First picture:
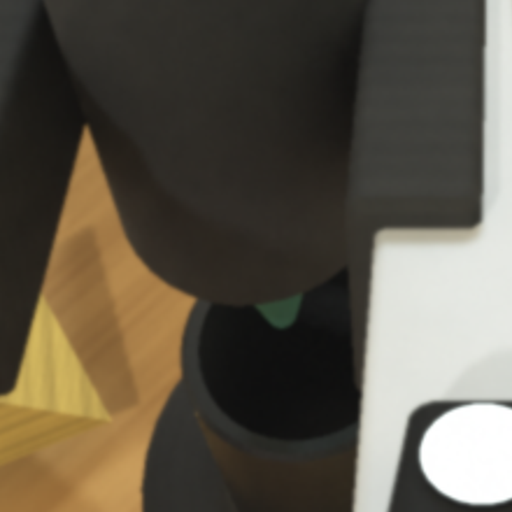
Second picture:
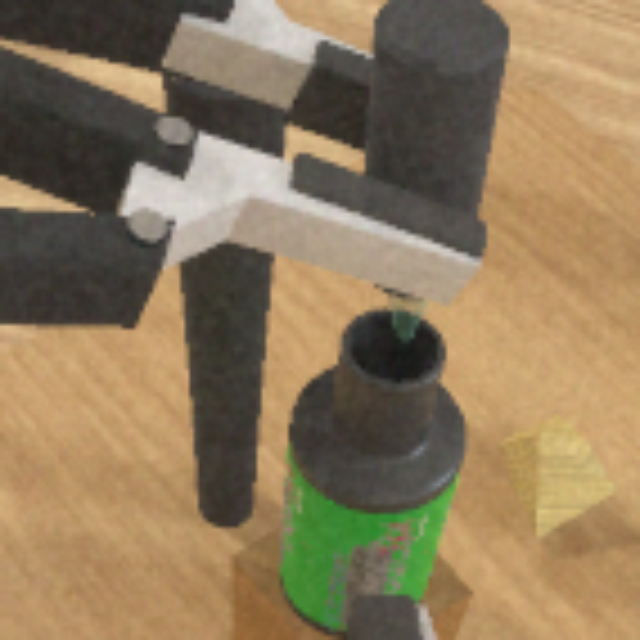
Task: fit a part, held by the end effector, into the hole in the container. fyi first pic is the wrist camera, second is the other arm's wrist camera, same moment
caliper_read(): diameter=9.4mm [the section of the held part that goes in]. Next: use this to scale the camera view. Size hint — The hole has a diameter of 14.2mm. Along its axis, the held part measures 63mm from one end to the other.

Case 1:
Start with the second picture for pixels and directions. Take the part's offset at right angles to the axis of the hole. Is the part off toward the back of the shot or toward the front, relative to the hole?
Toward the back
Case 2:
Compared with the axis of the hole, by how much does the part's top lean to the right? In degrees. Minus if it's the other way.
-2
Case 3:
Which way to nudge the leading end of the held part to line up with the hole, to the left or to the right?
Left
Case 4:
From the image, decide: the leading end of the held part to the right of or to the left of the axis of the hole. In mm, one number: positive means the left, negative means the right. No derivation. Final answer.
-1
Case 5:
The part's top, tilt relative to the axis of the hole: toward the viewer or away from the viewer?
Toward
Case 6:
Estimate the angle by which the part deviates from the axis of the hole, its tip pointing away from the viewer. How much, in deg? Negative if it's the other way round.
+3
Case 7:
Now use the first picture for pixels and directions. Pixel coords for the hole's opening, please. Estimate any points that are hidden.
x=302, y=340
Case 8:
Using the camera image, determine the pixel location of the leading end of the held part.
x=282, y=314
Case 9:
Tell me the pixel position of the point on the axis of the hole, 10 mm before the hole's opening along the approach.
x=282, y=271
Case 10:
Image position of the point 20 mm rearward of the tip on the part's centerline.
x=251, y=174
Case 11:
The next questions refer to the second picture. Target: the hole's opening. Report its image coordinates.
x=393, y=346
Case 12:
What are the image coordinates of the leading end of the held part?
x=403, y=336
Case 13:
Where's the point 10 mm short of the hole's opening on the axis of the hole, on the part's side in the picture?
x=401, y=305
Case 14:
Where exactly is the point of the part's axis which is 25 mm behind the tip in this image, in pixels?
x=417, y=231
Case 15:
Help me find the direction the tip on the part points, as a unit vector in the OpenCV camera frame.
[0.01, 0.42, 0.91]
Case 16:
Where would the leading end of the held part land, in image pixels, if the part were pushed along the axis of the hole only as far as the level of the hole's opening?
x=402, y=341
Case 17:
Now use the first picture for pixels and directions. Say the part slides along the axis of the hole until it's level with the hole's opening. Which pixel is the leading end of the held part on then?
x=284, y=322
